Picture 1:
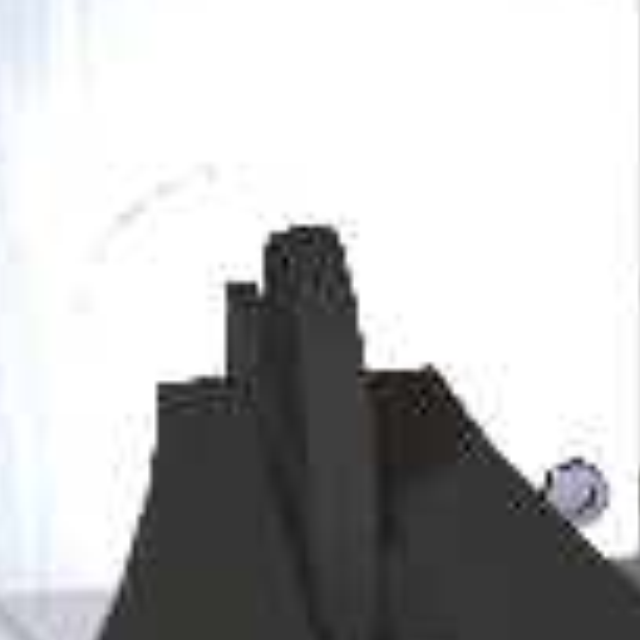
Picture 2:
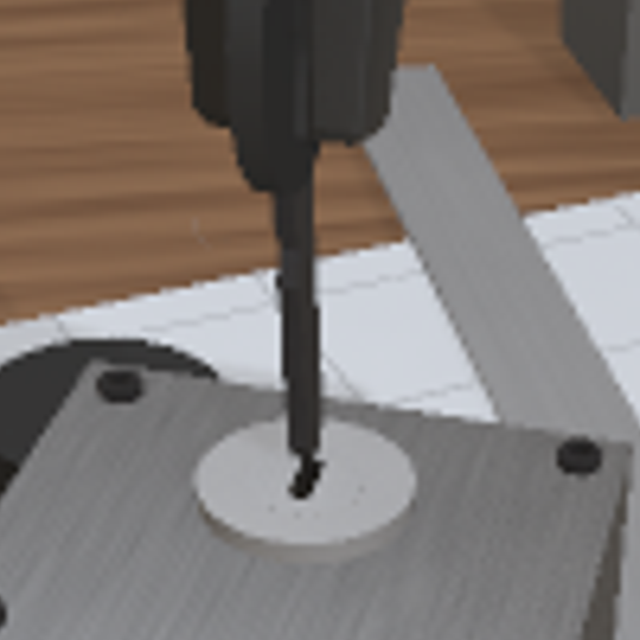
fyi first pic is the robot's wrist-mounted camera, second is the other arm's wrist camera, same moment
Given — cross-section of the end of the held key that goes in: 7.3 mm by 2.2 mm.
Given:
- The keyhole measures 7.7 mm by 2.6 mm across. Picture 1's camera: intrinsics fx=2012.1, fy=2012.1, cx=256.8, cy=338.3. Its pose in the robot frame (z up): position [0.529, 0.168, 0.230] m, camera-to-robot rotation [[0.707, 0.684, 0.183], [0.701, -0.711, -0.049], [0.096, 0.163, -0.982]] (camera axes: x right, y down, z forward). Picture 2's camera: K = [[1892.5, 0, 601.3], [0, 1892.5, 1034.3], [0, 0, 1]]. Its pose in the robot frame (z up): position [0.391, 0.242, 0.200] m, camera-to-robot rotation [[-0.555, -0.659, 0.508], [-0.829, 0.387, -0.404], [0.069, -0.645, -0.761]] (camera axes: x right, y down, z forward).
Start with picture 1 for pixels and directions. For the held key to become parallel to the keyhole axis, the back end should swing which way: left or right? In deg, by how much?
0.1° right
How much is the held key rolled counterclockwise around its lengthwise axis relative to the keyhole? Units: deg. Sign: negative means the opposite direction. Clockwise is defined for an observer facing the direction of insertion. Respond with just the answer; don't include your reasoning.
0.0
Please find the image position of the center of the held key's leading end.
(243, 333)
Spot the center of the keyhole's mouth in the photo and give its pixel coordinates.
(241, 327)
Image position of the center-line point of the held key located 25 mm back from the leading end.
(277, 397)
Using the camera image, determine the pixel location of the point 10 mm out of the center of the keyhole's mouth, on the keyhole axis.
(254, 349)
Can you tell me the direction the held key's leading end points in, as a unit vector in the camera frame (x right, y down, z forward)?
[-0.09, -0.16, 0.98]
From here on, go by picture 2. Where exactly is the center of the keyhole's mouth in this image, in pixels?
(306, 478)
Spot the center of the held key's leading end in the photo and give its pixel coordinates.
(306, 454)
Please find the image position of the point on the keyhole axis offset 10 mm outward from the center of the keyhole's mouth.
(301, 397)
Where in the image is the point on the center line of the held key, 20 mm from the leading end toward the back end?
(296, 280)
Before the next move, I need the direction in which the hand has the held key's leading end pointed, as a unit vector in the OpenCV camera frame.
[-0.07, 0.64, 0.76]
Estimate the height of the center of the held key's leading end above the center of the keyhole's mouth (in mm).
3
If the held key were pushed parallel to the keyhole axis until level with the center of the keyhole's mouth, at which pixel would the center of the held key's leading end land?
(307, 479)
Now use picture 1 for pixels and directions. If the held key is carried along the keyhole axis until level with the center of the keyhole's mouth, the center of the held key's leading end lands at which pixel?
(239, 327)
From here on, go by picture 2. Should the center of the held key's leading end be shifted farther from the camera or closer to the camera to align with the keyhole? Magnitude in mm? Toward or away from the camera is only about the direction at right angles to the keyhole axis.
0 mm
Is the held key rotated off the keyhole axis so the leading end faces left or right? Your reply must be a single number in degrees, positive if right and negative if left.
-0.1
